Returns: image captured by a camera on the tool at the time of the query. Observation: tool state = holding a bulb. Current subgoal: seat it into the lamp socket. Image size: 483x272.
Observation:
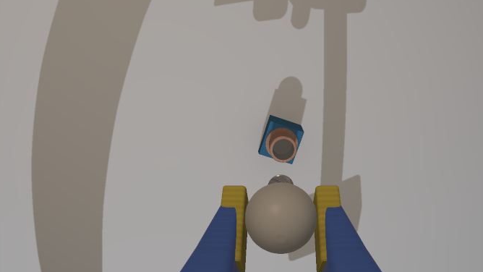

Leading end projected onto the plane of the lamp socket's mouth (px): (275, 154)
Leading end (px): (280, 186)
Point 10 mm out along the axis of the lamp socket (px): (284, 154)
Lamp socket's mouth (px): (283, 149)
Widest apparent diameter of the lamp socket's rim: 22 px
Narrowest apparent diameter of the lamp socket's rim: 21 px
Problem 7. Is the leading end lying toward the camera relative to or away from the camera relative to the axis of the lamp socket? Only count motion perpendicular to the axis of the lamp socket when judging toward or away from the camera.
Away
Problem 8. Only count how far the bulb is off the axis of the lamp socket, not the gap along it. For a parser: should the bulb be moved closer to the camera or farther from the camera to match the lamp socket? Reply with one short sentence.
It should be moved closer to the camera.
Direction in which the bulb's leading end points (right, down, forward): [0.00, -0.31, 0.95]
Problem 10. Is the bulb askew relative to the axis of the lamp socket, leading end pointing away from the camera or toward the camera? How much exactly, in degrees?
Toward, 2°
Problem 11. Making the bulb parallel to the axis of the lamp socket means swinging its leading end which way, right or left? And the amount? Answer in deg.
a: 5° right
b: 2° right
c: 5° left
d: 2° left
c
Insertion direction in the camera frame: [-0.07, -0.26, 0.96]
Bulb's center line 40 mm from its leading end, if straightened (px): (289, 232)
